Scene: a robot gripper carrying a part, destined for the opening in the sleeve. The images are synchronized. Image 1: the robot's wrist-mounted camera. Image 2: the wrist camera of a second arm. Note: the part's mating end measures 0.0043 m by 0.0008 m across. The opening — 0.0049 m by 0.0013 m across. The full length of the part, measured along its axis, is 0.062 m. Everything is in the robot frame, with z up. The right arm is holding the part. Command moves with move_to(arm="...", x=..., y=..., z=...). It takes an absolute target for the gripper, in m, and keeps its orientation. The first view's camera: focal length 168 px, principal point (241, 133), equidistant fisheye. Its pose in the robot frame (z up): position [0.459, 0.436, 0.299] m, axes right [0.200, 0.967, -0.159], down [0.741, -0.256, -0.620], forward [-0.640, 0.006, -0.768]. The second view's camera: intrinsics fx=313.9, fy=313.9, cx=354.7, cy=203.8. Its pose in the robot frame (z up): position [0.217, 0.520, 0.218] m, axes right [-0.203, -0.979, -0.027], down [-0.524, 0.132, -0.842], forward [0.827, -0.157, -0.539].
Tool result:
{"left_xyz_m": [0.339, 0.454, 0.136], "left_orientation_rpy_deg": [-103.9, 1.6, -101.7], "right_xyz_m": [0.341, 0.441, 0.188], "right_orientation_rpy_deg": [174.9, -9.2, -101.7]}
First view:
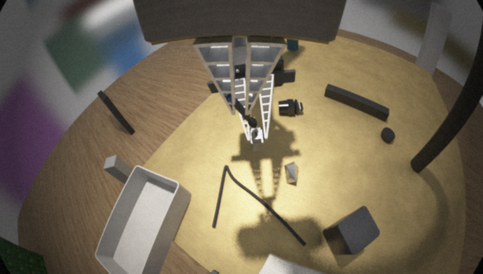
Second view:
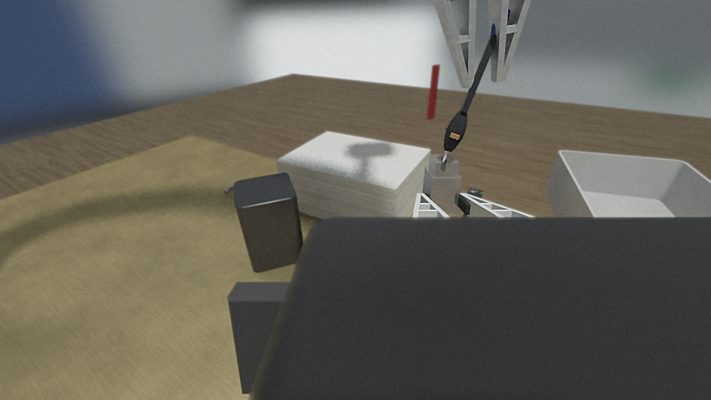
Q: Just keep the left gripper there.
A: move_to(arm="left", x=0.339, y=0.454, z=0.136)

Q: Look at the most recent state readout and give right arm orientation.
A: [174.9, -9.2, -101.7]
